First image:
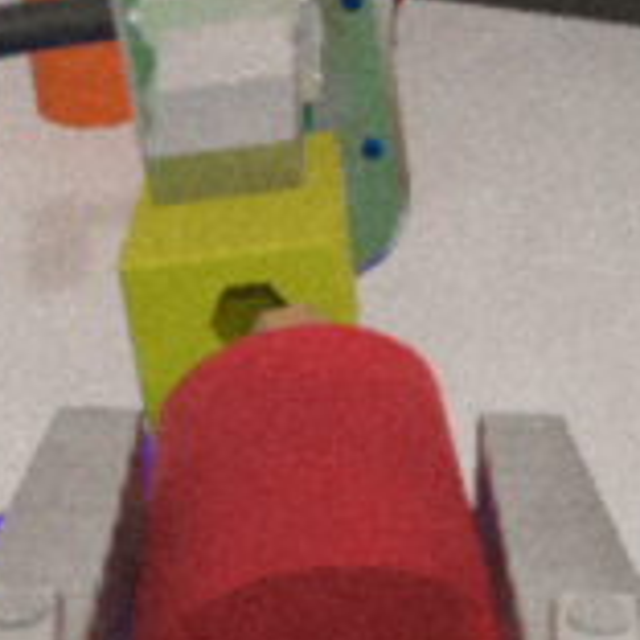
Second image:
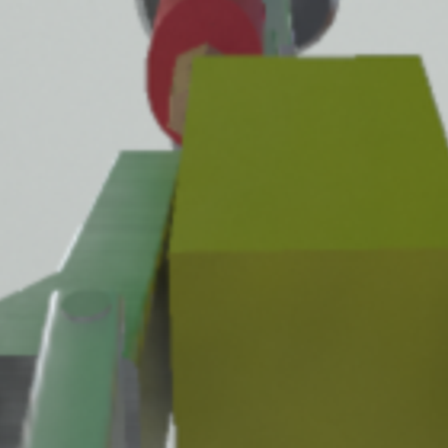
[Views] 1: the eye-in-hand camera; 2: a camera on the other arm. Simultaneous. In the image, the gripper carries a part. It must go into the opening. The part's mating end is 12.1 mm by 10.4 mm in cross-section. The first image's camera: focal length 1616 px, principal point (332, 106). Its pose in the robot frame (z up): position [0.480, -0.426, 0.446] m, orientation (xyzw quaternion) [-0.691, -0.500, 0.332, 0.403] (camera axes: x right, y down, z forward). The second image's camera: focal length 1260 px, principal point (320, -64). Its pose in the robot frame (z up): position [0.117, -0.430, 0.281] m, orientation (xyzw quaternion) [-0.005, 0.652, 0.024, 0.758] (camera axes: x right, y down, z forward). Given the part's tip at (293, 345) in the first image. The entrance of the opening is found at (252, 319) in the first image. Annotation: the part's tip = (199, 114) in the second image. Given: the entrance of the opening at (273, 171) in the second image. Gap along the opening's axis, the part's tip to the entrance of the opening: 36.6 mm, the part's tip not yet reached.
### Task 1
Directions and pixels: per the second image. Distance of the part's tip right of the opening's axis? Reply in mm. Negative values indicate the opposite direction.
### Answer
-12
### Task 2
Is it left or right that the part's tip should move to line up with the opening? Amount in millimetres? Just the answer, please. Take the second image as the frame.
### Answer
Right, 12 mm
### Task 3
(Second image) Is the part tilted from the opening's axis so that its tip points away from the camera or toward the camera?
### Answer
Toward
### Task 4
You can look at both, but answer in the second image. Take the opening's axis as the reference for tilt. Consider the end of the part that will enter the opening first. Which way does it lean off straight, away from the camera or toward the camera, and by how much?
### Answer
Toward the camera, 3°
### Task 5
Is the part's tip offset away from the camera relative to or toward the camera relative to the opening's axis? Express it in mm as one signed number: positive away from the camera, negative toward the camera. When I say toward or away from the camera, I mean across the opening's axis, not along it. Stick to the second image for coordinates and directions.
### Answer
9
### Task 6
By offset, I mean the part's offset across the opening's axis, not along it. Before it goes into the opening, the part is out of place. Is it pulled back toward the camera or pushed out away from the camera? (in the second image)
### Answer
Pushed out
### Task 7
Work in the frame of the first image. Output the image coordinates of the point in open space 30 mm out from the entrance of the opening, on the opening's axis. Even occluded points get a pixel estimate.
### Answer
(242, 418)
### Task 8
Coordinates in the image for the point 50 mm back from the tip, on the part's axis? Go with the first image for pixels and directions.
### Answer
(307, 580)
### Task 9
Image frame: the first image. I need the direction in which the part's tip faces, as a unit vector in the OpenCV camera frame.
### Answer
[-0.05, -0.28, 0.96]
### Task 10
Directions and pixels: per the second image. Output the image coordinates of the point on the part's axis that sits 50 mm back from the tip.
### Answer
(210, 20)
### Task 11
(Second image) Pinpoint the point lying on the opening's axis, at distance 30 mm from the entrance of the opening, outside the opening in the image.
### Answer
(270, 84)
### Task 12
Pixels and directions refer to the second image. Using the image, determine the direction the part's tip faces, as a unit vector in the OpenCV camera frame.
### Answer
[0.05, 0.25, -0.97]
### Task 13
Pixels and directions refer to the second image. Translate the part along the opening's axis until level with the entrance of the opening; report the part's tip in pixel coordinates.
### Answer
(188, 224)
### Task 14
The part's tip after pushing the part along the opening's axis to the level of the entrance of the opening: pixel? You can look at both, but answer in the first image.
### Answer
(297, 234)
